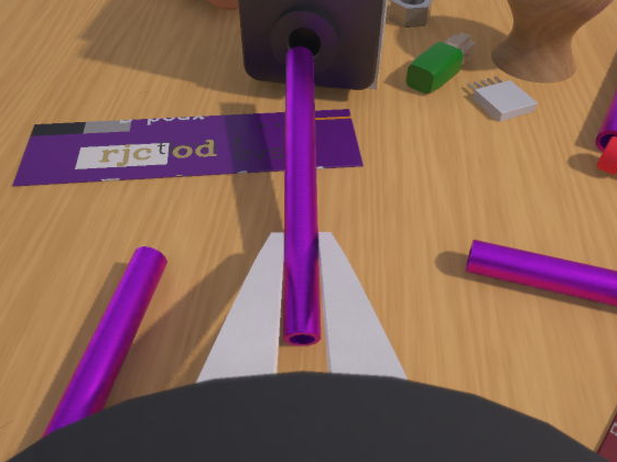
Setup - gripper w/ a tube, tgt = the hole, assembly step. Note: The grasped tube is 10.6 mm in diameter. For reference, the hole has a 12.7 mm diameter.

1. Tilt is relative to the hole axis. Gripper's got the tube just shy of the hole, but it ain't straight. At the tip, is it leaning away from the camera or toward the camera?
Toward
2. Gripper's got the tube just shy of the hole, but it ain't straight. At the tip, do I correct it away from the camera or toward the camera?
Away
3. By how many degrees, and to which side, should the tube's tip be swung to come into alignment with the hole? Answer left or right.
12 degrees, right
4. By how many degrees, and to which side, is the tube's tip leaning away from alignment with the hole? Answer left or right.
12 degrees, left
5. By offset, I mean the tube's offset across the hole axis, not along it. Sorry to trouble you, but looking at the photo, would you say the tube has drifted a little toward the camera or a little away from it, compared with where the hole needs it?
away
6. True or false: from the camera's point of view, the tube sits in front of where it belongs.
False
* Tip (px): (299, 58)
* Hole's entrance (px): (304, 44)
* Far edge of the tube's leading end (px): (295, 68)
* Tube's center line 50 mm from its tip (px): (300, 160)
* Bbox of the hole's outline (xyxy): [288, 28, 320, 59]
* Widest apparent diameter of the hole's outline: 33 px
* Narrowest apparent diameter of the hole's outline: 29 px
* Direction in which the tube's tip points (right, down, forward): [-0.02, -0.85, 0.52]
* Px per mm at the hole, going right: 2.6
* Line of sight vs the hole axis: 30°
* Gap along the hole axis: 8.0 mm
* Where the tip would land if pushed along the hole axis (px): (303, 47)
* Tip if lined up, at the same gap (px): (300, 54)
